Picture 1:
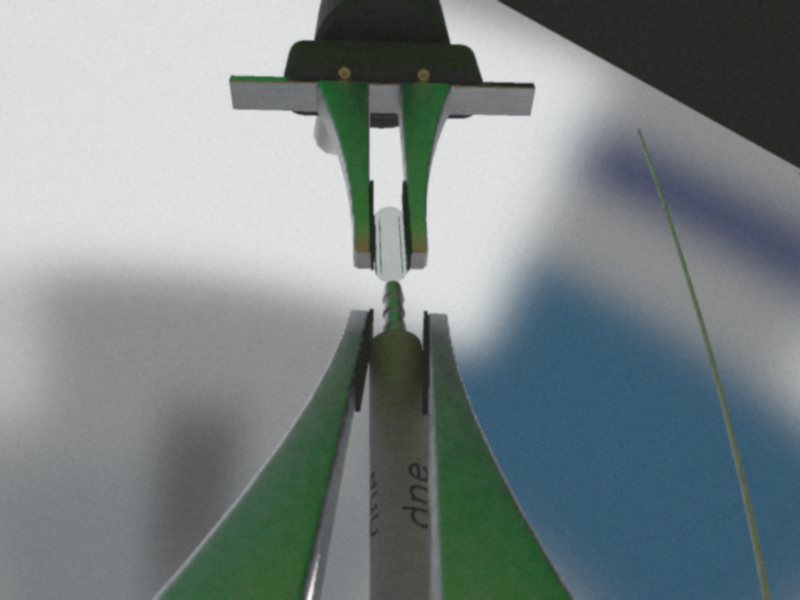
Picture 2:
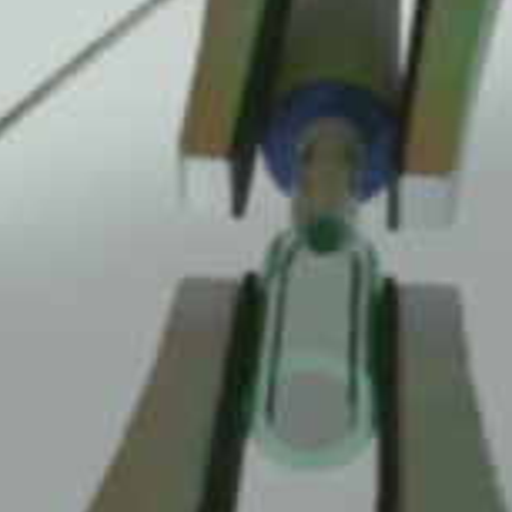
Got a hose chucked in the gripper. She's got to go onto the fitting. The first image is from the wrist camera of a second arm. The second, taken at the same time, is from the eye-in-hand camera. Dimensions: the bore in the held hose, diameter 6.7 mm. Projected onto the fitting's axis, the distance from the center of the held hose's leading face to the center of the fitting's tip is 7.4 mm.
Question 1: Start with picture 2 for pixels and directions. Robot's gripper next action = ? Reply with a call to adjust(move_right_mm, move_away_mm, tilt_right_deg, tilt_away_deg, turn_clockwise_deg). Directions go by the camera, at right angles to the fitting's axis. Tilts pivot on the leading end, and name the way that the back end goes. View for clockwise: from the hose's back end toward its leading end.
adjust(-0.1, 0.1, 0, 0, 0)
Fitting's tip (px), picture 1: (392, 287)
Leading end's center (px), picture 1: (391, 270)
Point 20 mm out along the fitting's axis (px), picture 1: (391, 245)
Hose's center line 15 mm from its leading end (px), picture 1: (390, 240)
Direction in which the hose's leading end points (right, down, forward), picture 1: [0.04, 0.67, -0.74]
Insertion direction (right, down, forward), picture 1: [0.04, 0.67, -0.74]
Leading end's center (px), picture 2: (321, 270)
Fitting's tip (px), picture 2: (322, 239)
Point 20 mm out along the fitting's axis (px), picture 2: (314, 334)
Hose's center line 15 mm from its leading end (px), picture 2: (315, 345)
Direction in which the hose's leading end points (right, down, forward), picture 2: [0.03, -0.38, 0.93]
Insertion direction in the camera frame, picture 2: [0.03, -0.38, 0.93]
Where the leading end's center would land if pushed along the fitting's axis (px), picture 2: (324, 238)
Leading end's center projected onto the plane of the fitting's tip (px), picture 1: (392, 286)
